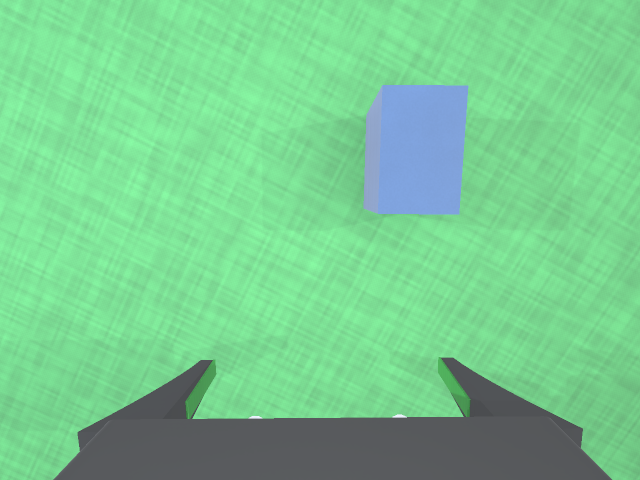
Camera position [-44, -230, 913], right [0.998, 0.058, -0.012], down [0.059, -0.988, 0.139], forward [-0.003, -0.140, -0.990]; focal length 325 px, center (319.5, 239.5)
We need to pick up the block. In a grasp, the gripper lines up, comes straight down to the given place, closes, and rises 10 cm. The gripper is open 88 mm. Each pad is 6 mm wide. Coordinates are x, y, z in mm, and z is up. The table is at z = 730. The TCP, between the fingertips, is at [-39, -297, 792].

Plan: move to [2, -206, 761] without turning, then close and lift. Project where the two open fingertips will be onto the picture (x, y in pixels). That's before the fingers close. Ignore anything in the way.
[331, 150] and [526, 146]

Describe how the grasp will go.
It's held firmly, and lifts cleanly.

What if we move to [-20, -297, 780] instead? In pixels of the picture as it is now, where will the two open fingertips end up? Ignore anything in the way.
[269, 354] and [472, 352]

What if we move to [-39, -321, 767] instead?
[232, 386] and [414, 384]

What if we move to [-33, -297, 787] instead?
[234, 361] and [448, 359]

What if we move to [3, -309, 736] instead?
[321, 339] and [475, 338]

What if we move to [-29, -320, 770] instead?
[252, 390] and [438, 389]

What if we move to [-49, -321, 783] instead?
[200, 406] and [403, 404]
